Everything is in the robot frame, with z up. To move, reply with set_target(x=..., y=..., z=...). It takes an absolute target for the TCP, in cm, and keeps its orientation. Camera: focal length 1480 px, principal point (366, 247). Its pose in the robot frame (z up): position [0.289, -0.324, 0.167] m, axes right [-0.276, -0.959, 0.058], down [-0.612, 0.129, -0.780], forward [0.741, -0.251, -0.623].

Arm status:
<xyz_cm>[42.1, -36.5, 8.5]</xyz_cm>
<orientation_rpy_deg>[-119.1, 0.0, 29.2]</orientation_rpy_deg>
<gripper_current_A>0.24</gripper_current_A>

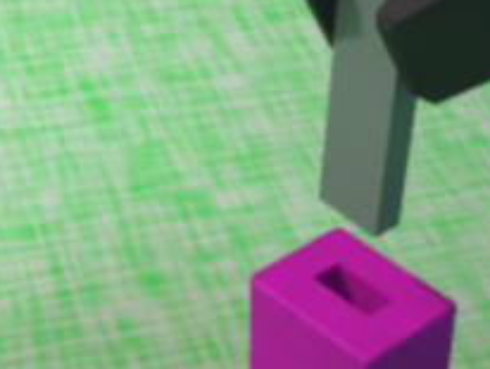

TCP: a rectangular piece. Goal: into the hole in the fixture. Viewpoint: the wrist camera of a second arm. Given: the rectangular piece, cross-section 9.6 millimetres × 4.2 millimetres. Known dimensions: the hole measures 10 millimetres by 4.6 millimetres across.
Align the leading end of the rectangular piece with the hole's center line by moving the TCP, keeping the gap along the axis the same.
set_target(x=42.1, y=-36.5, z=8.5)
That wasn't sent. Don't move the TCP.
set_target(x=42.1, y=-36.5, z=8.5)
